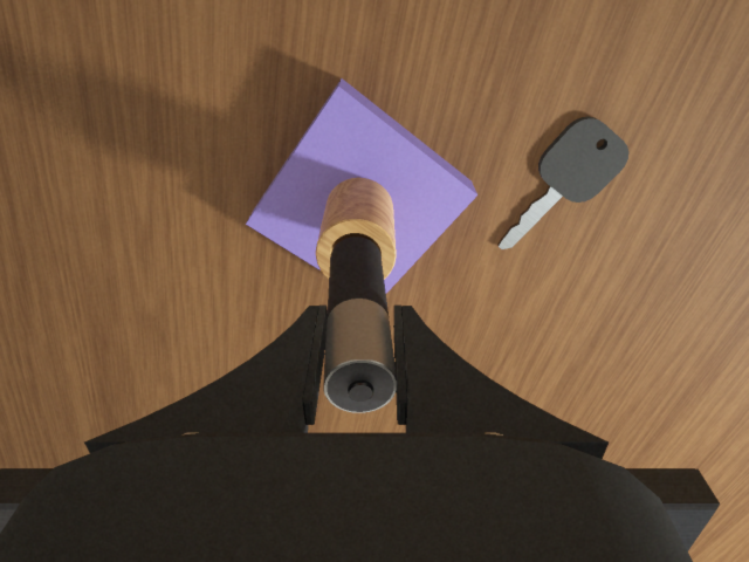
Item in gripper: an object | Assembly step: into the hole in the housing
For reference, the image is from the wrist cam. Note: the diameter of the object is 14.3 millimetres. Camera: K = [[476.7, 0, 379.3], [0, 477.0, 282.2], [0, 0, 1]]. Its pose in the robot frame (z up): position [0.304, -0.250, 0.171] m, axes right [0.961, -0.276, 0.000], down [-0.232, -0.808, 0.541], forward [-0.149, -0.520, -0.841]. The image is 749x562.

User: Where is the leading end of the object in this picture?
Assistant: (355, 258)

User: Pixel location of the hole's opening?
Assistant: (355, 256)

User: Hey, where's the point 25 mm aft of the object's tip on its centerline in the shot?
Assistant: (357, 311)

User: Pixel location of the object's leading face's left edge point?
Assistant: (330, 257)

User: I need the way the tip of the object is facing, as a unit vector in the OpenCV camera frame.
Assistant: [-0.06, -0.54, 0.84]

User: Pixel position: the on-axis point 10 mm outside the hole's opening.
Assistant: (354, 273)

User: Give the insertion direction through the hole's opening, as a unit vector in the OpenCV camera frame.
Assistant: [0.00, -0.54, 0.84]

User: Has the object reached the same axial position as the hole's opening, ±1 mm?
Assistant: no

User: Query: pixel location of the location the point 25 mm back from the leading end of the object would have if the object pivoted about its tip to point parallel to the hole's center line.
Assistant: (351, 311)

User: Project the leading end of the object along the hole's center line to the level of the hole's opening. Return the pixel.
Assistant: (357, 245)

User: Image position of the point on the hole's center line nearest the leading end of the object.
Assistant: (354, 270)

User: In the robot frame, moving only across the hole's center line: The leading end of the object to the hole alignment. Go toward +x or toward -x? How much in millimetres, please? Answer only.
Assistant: -x, 1.5 mm

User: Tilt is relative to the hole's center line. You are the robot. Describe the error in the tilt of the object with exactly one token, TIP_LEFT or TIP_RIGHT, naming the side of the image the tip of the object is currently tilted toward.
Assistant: TIP_LEFT

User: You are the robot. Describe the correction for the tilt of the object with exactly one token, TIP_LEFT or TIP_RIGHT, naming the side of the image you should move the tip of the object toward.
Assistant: TIP_RIGHT

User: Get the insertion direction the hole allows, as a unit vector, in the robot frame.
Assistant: [0.00, 0.00, -1.00]

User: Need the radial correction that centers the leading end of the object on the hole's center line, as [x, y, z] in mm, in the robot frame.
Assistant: [-1.5, -3.5, 0.0]

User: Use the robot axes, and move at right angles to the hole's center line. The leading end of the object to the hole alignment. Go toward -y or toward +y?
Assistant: -y

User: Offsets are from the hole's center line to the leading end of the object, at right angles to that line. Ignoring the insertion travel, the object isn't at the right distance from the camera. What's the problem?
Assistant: It's too close to the camera.

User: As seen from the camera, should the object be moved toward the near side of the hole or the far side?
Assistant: far

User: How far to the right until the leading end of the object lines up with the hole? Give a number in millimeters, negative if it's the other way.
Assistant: -0.1

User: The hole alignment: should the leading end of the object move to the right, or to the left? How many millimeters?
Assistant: left, 0.1 mm
